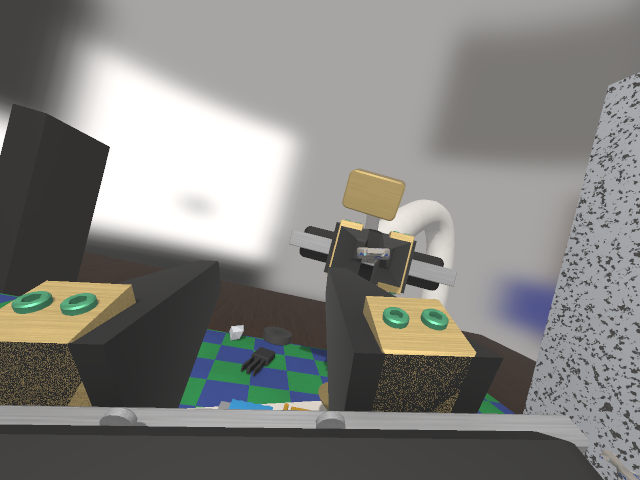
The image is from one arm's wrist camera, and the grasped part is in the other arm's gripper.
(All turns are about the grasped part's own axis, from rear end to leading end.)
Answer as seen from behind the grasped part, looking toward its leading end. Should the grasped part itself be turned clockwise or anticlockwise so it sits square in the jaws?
Anticlockwise

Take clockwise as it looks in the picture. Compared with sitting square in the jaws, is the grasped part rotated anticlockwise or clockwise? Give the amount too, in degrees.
Anticlockwise, 12 degrees

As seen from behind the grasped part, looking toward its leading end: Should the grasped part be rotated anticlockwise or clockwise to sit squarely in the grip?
Anticlockwise

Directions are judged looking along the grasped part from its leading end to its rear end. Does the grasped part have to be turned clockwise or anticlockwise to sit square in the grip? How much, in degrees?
Clockwise, 12 degrees
